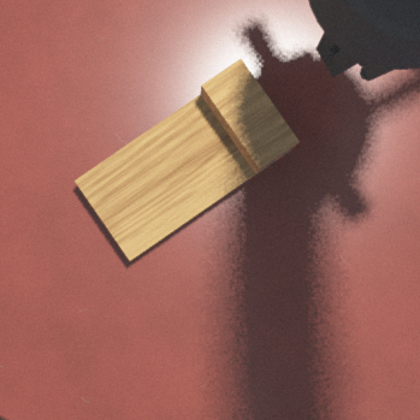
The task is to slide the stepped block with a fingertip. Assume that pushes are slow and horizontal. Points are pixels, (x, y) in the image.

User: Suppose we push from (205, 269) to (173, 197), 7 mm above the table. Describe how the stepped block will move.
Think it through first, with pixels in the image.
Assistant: In the image, it goes mostly up.
The center of mass is at (199, 154).
The push's line passes left of the center of mass.
Pushing up, left of the center of mass, turns it clockwise.
Answer: It slides, and turns clockwise by about 20° (seen from above).
